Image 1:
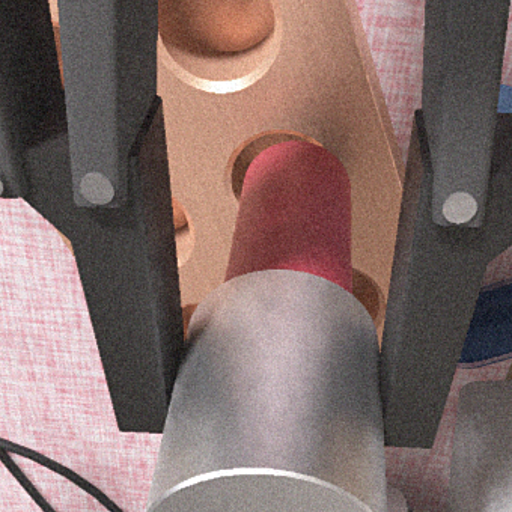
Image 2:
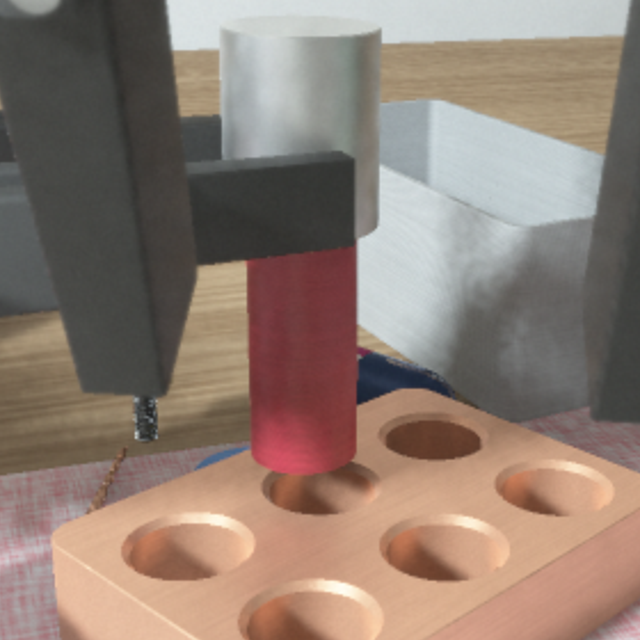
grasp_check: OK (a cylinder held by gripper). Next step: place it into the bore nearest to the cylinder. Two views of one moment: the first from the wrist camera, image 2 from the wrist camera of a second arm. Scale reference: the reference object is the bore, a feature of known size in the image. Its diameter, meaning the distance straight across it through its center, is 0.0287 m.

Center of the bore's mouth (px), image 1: (282, 185)
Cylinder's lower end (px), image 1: (297, 192)
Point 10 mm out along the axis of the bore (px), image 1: (279, 204)
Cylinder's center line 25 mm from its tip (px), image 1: (292, 244)
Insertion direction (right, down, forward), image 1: [0.04, -0.68, 0.73]
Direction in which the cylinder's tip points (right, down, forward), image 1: [0.04, -0.68, 0.73]
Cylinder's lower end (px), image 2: (303, 449)
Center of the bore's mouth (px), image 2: (321, 485)
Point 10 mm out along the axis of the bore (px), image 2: (321, 452)
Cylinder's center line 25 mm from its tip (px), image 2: (303, 364)
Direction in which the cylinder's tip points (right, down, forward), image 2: [-0.02, 0.94, 0.35]
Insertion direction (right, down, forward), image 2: [-0.02, 0.94, 0.35]
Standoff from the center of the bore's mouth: 9.2 mm
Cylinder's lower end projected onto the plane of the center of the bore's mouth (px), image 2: (304, 480)
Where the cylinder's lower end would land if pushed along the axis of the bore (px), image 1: (298, 175)
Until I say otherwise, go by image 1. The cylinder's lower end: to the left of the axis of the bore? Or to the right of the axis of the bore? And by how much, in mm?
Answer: 4.2 mm right
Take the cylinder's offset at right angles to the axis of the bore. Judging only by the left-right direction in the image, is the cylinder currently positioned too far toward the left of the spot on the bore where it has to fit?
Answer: No
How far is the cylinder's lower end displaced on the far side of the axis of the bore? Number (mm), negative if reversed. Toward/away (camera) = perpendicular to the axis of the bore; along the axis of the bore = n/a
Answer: -3.8
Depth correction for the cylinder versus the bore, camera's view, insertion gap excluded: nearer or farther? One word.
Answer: farther
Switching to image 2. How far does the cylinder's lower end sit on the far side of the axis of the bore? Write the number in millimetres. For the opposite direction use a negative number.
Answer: 3.0
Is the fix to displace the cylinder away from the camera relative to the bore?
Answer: No
